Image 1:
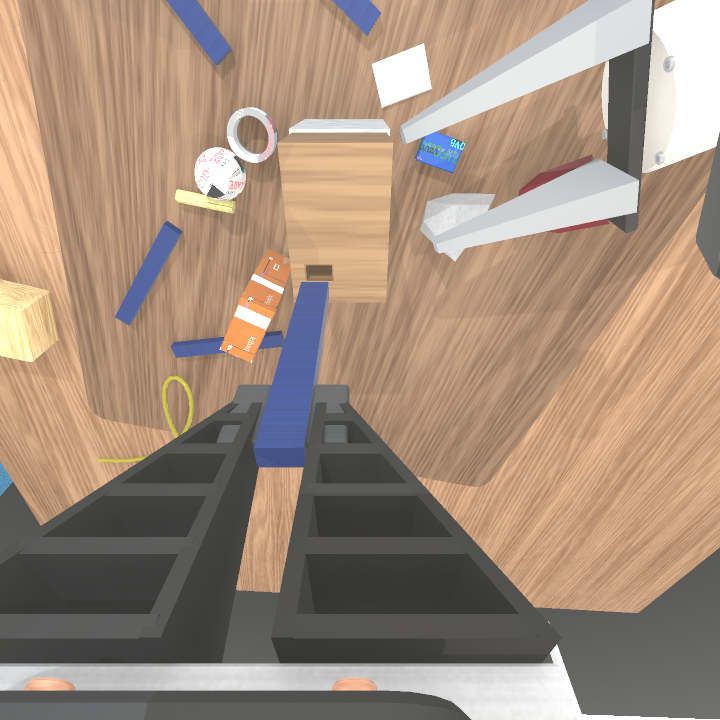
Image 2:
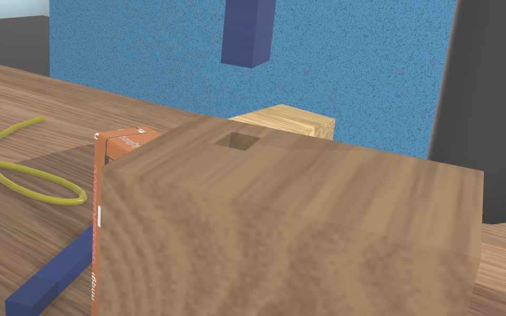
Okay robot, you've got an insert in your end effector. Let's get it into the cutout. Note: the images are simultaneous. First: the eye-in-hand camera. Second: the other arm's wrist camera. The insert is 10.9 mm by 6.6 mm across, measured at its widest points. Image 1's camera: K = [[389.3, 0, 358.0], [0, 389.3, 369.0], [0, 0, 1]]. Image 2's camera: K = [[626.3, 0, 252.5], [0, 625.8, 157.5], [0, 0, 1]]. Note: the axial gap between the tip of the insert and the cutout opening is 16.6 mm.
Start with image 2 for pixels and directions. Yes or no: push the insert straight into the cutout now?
Yes. It's lined up and straight, so guide it straight in.
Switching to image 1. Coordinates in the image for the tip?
[315, 289]
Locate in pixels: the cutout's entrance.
[319, 273]
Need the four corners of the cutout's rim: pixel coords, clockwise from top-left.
[305, 265], [331, 265], [332, 281], [306, 281]
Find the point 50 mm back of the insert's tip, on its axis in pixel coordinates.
[300, 359]
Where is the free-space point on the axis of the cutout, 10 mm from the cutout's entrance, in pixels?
[317, 283]
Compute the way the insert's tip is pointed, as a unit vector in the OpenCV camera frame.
[0.00, -0.59, 0.81]
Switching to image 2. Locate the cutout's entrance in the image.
[237, 138]
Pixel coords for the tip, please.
[245, 61]
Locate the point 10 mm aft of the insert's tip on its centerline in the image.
[250, 11]
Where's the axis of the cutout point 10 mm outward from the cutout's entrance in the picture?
[242, 93]
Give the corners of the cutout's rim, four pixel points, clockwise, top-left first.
[211, 142], [232, 129], [262, 135], [243, 149]
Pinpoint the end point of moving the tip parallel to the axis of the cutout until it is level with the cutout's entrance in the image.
[238, 138]
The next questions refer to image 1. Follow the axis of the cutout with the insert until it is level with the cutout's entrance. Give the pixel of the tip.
[318, 273]
